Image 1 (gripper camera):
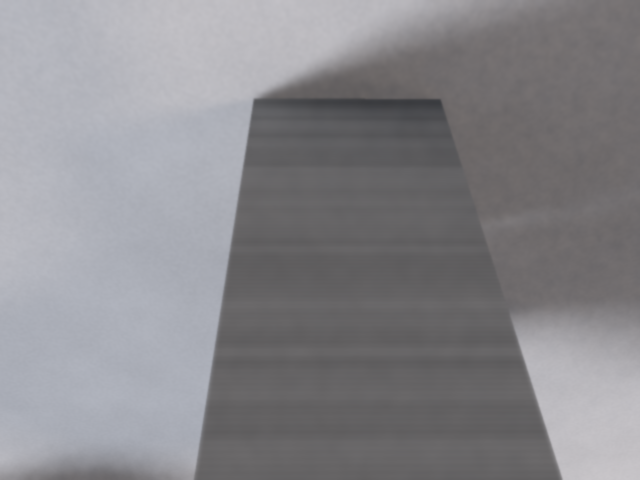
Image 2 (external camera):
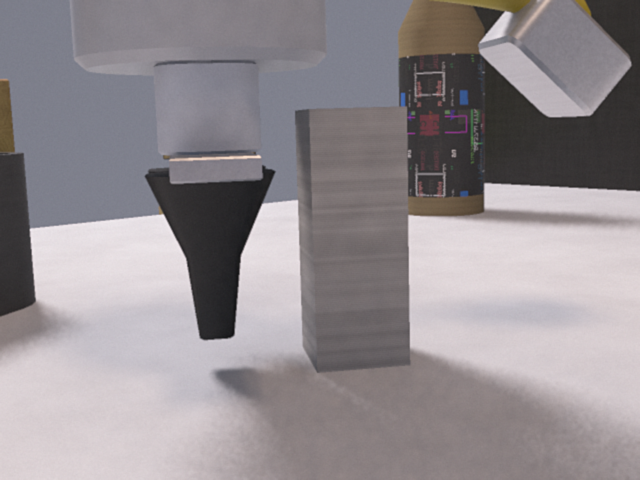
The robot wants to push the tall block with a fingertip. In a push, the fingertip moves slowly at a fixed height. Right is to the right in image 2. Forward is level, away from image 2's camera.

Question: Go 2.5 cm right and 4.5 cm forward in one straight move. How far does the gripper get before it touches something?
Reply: About 1.8 cm

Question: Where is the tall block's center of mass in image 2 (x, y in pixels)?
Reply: [351, 234]
